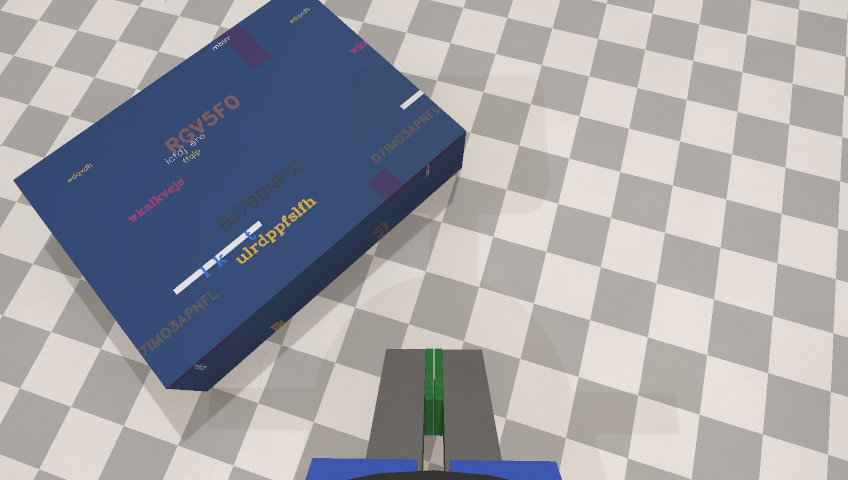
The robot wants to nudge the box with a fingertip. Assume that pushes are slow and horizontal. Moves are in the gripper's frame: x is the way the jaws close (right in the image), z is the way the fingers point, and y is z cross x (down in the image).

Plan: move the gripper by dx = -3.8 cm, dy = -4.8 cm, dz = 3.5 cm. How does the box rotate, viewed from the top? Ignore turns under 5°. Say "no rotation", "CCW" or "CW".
CCW

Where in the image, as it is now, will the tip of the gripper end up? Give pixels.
[325, 185]
